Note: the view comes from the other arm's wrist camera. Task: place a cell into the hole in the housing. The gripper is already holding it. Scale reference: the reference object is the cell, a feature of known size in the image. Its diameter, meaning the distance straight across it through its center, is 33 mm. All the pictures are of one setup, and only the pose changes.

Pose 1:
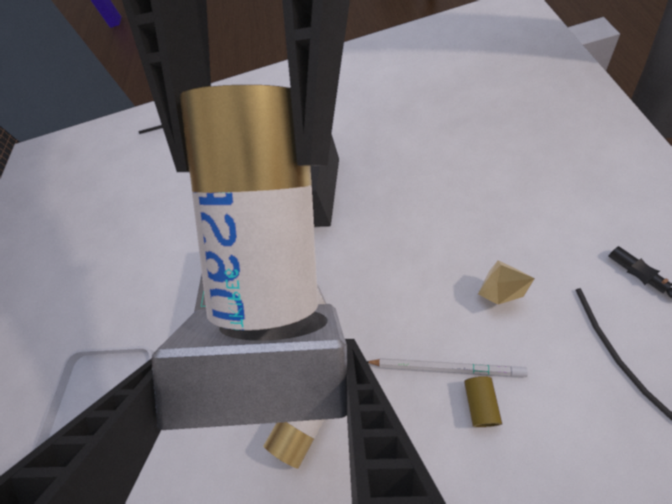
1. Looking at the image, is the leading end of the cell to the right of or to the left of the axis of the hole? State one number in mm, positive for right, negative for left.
-3.1
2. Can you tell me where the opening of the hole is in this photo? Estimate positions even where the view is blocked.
(274,322)

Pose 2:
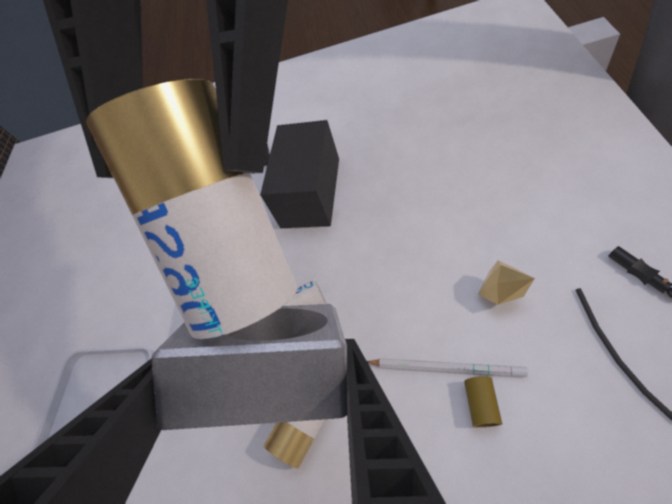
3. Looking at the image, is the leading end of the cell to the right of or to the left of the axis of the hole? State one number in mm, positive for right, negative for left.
-8.5
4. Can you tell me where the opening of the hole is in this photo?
(274,322)

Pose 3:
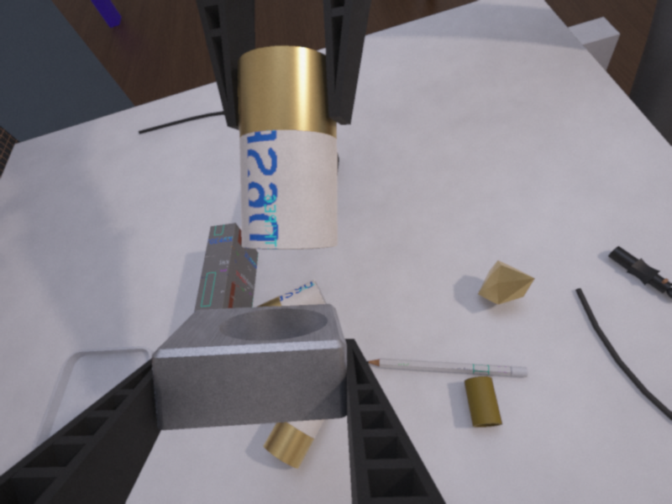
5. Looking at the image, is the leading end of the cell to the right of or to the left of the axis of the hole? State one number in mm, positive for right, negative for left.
6.4
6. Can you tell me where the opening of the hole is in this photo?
(274,322)

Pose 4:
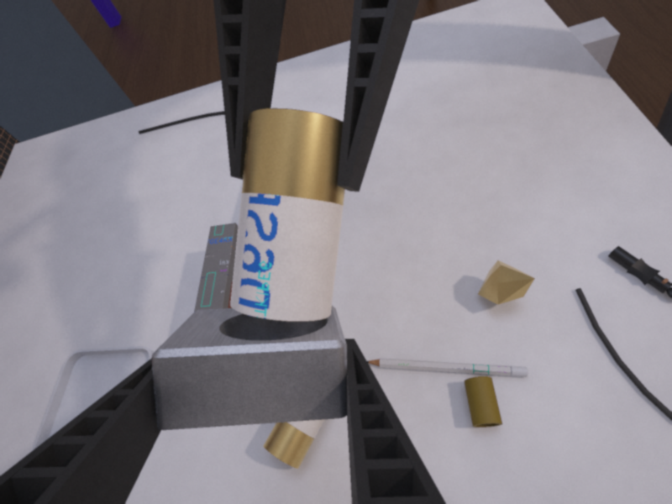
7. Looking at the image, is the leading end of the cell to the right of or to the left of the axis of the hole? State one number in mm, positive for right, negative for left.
2.4
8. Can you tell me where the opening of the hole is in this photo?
(274,322)

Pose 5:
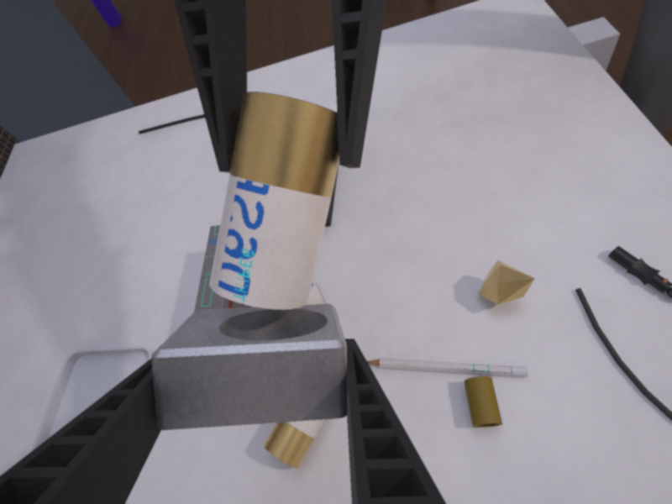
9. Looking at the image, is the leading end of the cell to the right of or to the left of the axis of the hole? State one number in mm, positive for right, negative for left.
-4.2
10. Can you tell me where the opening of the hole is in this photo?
(274,322)

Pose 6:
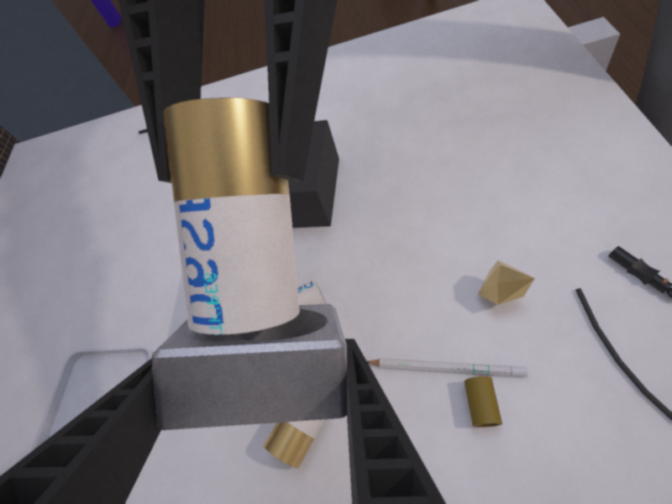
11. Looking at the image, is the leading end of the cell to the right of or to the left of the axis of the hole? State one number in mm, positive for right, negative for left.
-8.8
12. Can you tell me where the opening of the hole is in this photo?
(274,322)

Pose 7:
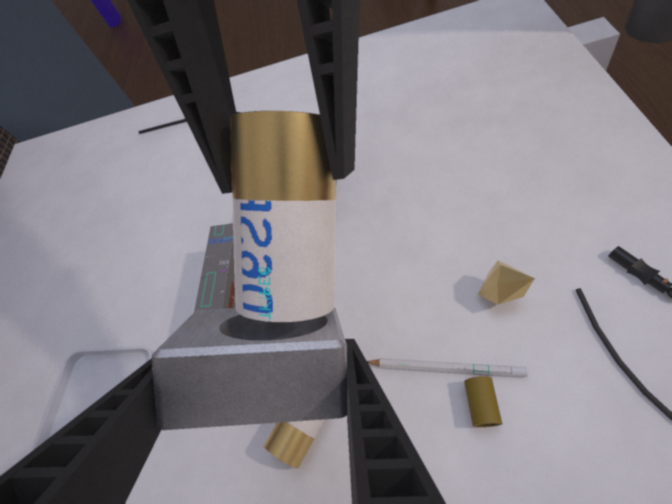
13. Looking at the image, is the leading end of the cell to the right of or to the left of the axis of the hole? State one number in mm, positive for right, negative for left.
3.9
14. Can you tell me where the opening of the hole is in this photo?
(274,322)

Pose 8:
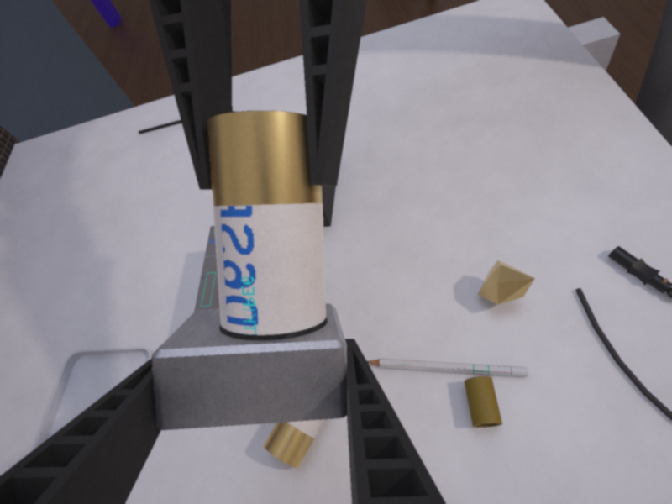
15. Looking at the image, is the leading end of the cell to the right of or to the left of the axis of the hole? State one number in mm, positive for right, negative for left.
0.0
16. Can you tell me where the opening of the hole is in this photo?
(274,322)
